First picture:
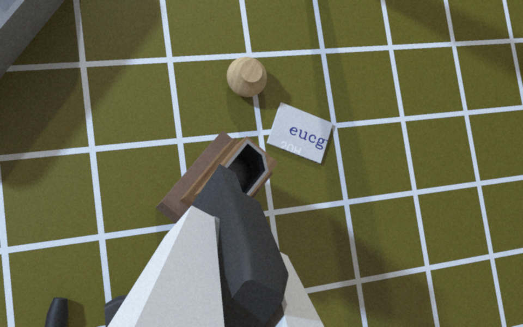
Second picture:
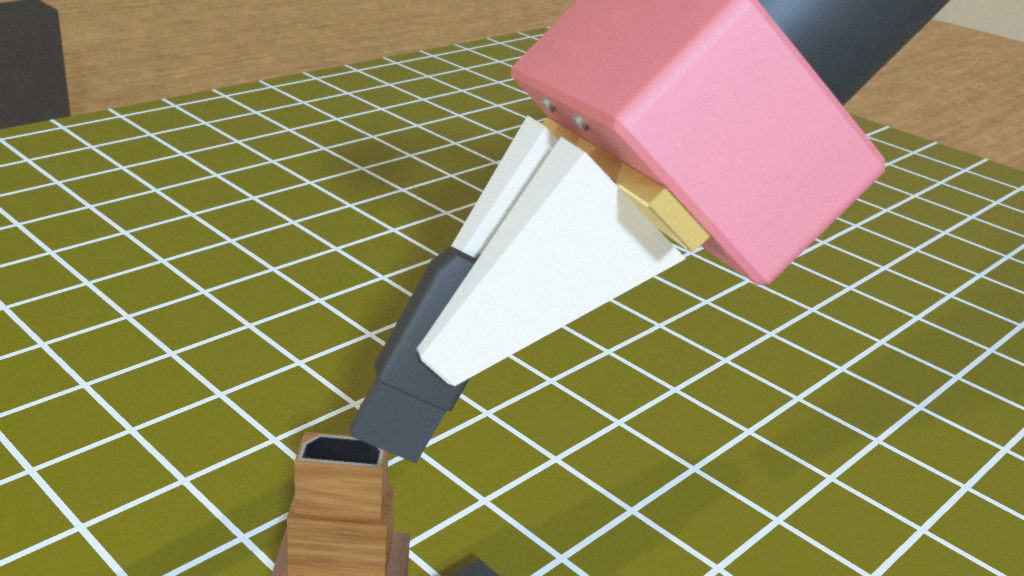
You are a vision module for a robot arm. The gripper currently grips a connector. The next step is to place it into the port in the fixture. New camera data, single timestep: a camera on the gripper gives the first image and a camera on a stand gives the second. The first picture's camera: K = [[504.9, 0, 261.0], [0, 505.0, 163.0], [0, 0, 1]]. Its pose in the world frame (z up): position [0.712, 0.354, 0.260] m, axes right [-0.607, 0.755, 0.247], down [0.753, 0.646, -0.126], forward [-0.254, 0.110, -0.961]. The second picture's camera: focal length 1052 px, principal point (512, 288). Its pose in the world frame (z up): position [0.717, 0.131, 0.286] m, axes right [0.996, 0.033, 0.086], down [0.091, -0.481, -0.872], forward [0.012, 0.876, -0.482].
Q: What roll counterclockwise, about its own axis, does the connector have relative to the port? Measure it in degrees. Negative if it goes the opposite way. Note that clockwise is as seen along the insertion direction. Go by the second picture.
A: 10

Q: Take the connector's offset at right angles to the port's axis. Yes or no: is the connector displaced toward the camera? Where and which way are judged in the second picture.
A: Yes

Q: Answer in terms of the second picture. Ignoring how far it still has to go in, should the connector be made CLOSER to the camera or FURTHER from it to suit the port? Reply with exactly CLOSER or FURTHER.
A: FURTHER

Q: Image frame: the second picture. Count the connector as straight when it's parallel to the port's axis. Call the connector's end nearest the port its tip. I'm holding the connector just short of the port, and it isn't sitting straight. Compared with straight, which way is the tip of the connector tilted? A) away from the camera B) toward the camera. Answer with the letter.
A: B

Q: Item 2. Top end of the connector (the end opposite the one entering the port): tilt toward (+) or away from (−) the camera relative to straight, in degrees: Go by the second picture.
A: -14°

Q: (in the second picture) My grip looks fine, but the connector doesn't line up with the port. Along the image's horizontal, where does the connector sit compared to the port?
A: To the right of it.
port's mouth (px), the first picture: (240, 177)
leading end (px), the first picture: (214, 197)
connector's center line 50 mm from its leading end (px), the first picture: (237, 295)
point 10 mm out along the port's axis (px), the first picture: (246, 173)
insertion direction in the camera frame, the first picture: [-0.25, 0.13, 0.96]
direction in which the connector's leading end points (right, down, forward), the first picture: [-0.19, -0.38, 0.91]
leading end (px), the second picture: (381, 442)
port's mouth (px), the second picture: (342, 450)
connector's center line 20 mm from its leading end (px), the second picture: (415, 382)
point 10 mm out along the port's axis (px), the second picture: (343, 421)
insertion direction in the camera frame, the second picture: [-0.09, 0.87, 0.48]
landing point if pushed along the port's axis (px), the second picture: (381, 459)
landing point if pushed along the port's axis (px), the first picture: (211, 198)

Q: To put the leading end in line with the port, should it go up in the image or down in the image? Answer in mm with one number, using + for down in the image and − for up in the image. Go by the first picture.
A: -7.1
